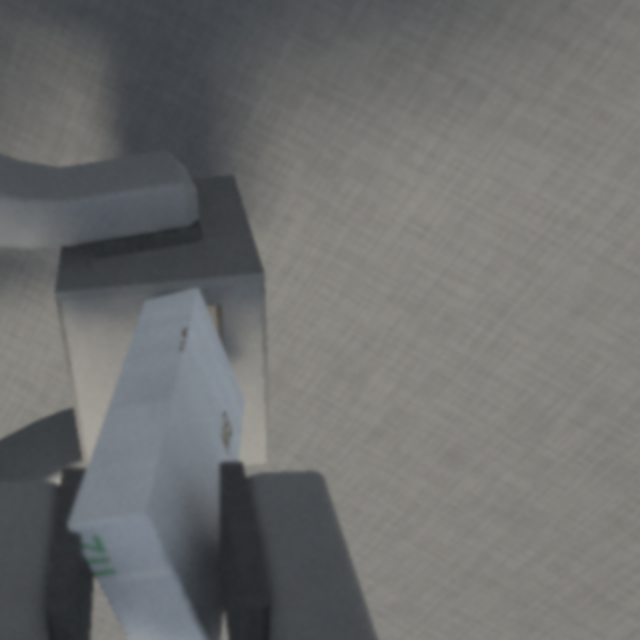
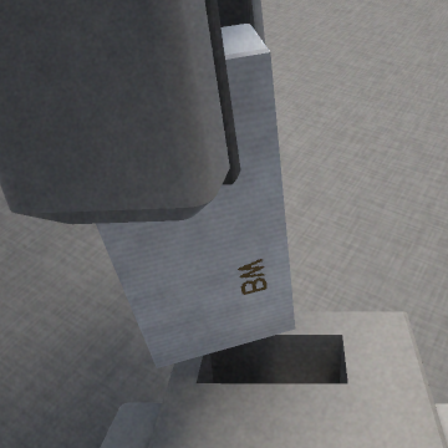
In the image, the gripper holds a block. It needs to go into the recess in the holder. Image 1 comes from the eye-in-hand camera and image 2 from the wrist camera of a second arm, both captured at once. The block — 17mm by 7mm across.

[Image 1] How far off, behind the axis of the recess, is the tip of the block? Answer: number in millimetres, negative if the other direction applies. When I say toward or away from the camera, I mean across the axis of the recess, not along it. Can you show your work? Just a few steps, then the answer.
Image 1: tip at [195, 350], recess at [193, 365]
Image 2: tip at [223, 326], recess at [273, 357]
Let g be the gap along the axis, d the offset away from image 1's camera, and s the offset to the right in image 1
s ≈ 0.6 mm
In image 1 it looks -1.8 mm out along the axis: 0.63 g + 0.78 d = -1.8
In image 2 it looks -6.2 mm across the axis (right is positive): 1.0 d + 0.03 s = -6.2
Solving: g = 4.8 mm, d = -6.2 mm
Final answer: -6.2
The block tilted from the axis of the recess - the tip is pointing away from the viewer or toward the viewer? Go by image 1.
Away
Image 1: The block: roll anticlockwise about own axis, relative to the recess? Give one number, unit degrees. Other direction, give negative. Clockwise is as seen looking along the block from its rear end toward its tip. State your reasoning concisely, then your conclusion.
Across its tip, its midline runs from [170, 356] to [222, 344]
Matched to the recess, that would run from [168, 349] to [224, 351]
So it's rolled about 17° anticlockwise
Final answer: 17
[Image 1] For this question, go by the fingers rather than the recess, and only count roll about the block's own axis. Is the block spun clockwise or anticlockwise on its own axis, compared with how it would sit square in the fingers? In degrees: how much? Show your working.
Across its tip, its midline runs from [170, 356] to [222, 344]
Square in the fingers, that would run from [168, 347] to [224, 352]
So it's rolled about 20° anticlockwise
Final answer: 20 degrees anticlockwise
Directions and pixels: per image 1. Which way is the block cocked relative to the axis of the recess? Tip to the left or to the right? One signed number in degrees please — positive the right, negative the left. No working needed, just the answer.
12
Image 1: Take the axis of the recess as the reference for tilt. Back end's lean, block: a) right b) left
b
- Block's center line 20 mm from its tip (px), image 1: [171, 464]
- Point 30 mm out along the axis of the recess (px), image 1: [218, 559]
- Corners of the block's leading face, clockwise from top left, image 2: [153, 323], [280, 289], [295, 330], [157, 369]
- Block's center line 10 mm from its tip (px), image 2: [210, 272]
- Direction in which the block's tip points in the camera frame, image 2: [0.05, 0.77, 0.63]
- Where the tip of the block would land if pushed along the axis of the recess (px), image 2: [226, 355]
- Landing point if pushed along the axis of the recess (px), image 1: [192, 327]
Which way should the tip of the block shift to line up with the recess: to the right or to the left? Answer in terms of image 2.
Right
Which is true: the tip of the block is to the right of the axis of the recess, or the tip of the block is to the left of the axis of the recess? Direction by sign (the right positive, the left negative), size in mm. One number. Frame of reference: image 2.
-6.2
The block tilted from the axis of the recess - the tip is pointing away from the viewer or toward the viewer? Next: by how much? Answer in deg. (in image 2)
11 degrees away
